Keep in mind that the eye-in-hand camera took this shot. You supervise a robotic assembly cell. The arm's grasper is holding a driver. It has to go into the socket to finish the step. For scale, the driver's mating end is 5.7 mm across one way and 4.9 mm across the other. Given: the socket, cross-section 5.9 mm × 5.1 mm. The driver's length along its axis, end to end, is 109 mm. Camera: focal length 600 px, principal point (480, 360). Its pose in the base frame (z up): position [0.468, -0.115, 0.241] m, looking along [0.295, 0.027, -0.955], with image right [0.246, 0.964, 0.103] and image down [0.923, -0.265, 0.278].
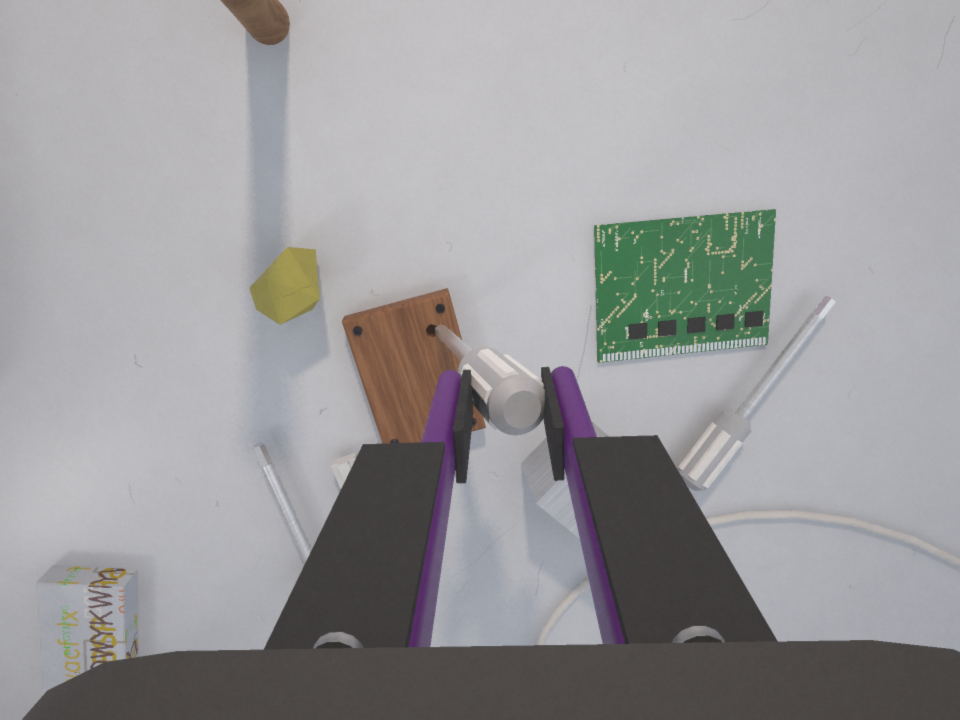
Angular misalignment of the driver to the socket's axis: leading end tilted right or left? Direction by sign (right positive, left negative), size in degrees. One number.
-9
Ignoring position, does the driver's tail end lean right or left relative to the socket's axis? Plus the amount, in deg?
9 degrees right
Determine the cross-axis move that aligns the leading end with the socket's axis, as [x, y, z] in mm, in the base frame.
[-0.2, -3.6, 0.0]
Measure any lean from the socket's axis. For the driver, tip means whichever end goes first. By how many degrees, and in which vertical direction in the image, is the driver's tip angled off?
2° down
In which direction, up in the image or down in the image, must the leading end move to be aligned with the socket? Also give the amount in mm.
0.6 mm down
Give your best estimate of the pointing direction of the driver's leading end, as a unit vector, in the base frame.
[0.00, -0.16, -0.99]
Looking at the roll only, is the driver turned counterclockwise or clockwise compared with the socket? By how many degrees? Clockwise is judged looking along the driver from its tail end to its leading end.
11 degrees clockwise
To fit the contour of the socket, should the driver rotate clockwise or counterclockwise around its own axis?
counterclockwise
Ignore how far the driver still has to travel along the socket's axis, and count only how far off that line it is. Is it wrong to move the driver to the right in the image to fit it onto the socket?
Yes
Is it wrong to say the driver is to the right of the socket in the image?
No
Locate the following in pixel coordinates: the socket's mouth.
(432, 330)
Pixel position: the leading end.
(440, 330)
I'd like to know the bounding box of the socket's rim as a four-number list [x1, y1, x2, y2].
[425, 324, 438, 337]
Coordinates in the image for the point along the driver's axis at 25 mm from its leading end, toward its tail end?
(453, 342)
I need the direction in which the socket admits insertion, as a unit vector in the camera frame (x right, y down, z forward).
[-0.10, -0.28, 0.96]
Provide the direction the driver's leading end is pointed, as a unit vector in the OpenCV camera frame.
[-0.25, -0.23, 0.94]
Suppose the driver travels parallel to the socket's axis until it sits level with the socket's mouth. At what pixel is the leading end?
(440, 329)
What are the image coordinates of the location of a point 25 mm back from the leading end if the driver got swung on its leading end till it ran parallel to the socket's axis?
(443, 345)
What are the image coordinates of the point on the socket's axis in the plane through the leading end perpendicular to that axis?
(432, 332)
